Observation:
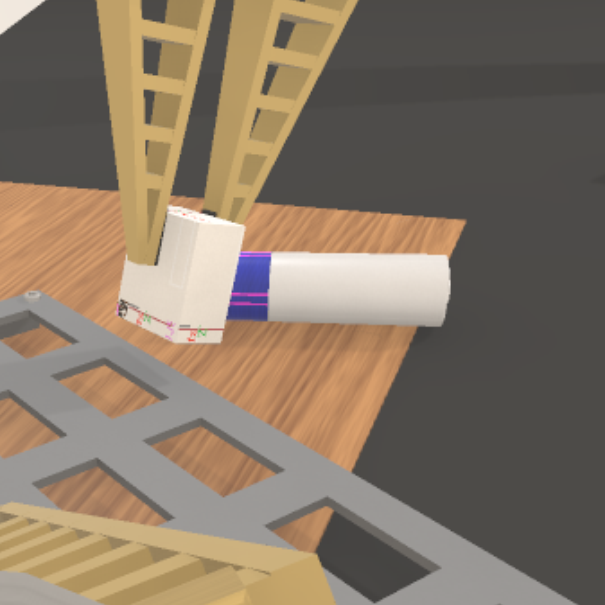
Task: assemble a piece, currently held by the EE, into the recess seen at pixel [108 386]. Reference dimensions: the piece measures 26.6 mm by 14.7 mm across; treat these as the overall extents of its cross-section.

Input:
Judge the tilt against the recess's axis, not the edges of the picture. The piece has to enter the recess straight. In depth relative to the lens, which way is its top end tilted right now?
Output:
Away from the lens
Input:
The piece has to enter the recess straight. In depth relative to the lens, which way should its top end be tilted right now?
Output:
Toward the lens
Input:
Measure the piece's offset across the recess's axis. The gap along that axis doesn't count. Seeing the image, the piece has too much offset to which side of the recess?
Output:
The right
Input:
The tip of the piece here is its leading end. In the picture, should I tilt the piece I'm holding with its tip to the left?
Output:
No
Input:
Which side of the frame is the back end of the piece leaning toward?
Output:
Right
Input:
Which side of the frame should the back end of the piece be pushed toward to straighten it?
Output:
Left
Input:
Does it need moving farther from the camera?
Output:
No.
